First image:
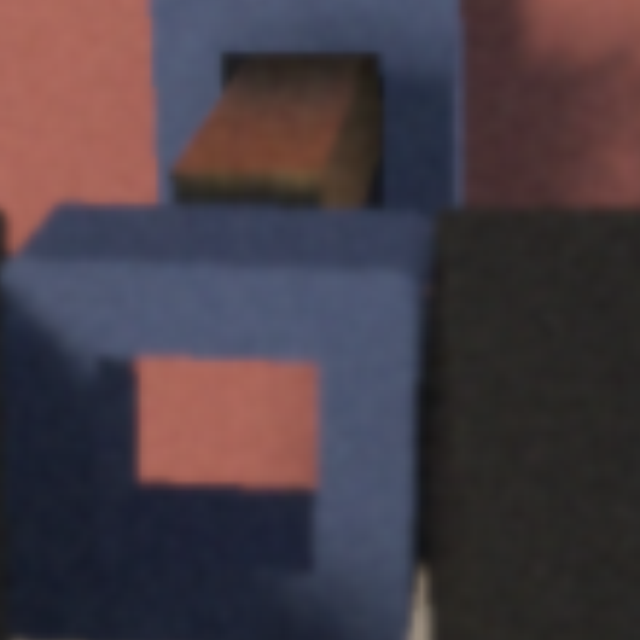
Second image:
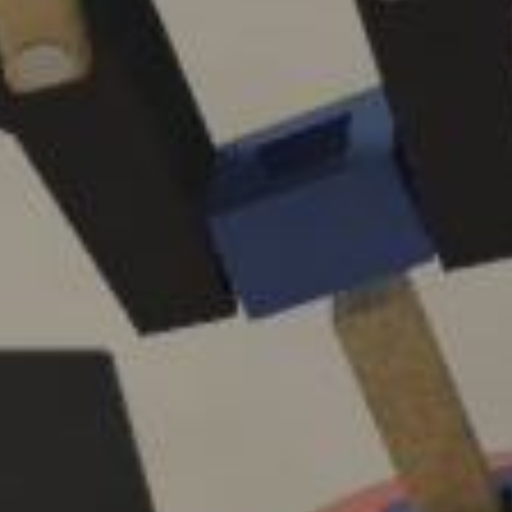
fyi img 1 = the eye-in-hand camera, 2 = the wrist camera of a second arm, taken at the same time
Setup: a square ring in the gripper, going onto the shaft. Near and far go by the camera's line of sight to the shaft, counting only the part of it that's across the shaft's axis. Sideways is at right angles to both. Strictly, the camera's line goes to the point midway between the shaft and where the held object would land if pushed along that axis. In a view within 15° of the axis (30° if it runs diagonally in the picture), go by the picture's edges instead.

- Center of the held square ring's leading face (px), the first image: (237, 389)
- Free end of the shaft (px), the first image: (247, 244)
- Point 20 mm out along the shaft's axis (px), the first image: (189, 362)
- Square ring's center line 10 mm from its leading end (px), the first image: (209, 458)
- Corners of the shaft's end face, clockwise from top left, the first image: (169, 171), (321, 170), (324, 317), (175, 317)
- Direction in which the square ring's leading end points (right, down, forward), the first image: [0.13, -0.28, 0.95]
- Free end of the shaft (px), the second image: (368, 293)
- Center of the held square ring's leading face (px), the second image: (344, 251)
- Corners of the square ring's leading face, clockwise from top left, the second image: (259, 243), (437, 180), (437, 261), (247, 325)
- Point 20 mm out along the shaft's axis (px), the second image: (290, 110)
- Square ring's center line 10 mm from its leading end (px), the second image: (304, 158)
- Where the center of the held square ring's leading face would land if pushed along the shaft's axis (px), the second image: (371, 316)
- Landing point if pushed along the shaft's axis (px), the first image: (255, 346)
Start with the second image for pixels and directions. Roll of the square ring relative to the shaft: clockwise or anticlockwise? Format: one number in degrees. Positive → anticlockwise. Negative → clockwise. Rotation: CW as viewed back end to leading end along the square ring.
-2
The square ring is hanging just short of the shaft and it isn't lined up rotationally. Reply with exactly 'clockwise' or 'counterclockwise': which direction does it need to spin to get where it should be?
counterclockwise
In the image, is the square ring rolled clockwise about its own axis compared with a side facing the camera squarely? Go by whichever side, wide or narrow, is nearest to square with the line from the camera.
Yes
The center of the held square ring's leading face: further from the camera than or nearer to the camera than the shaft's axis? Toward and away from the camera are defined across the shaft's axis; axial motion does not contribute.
Nearer
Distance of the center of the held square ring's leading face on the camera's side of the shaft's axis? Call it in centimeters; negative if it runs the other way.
+0.51
